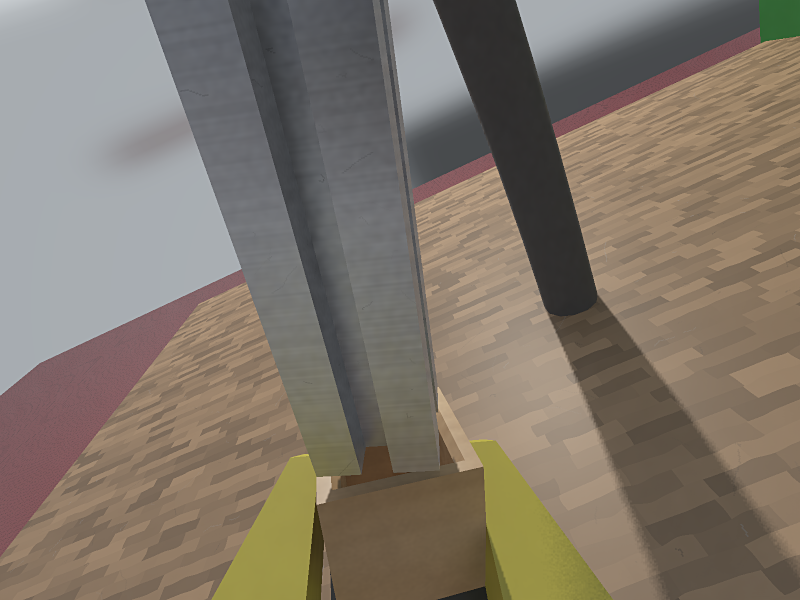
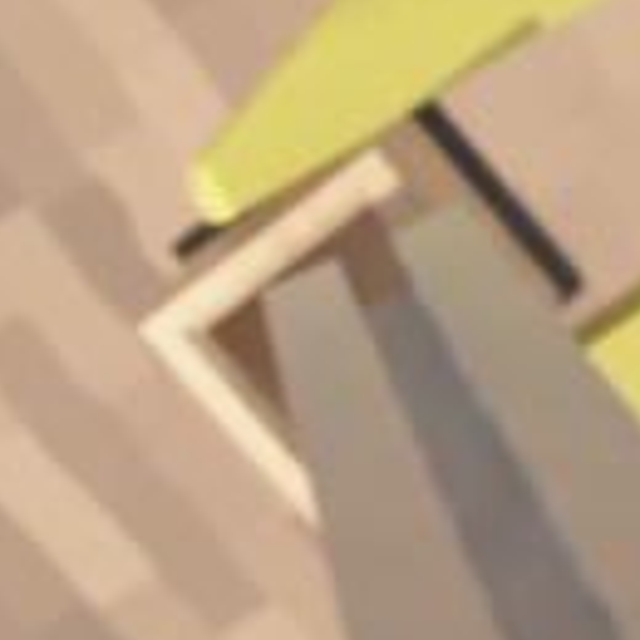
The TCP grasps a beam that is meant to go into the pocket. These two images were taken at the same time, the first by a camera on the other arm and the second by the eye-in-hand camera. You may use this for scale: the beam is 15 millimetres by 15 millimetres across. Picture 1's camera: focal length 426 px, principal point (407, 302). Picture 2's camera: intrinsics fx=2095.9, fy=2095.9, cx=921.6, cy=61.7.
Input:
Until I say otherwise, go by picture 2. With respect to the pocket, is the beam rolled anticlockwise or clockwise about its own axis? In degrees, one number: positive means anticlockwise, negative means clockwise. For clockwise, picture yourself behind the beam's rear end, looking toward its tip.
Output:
-15
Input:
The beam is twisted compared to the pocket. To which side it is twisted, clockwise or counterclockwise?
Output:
Clockwise
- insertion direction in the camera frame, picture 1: [0.09, 0.94, 0.32]
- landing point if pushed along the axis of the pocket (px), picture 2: (409, 320)
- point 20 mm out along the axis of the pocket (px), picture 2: (319, 434)
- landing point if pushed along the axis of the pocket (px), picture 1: (386, 455)
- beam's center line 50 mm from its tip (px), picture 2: (517, 562)
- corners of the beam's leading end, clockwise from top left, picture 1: (339, 392), (437, 385), (439, 470), (316, 477)
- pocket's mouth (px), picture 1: (388, 434)
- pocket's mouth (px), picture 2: (351, 347)
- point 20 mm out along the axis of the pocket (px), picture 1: (372, 308)
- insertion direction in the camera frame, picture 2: [-0.16, -0.15, 0.98]
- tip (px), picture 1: (383, 426)
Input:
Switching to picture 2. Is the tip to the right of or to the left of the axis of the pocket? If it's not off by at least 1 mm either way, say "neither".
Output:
right
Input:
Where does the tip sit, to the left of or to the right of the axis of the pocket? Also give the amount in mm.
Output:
right, 3.4 mm
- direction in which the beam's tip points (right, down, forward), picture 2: [-0.34, -0.10, 0.93]
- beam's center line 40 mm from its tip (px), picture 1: (310, 103)
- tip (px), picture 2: (404, 338)
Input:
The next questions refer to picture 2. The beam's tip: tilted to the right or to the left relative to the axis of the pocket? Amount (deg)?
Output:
left, 9°
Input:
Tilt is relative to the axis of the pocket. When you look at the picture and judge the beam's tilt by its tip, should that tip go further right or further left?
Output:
The tip should go further right.
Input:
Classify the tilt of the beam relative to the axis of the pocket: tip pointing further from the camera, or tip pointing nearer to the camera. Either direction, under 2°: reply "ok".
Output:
further
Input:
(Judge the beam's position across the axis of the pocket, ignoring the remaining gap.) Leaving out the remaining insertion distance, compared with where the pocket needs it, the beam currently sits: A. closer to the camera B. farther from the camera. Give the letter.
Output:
A
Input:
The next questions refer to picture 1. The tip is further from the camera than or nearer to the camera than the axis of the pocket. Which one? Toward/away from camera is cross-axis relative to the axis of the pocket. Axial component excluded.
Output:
nearer
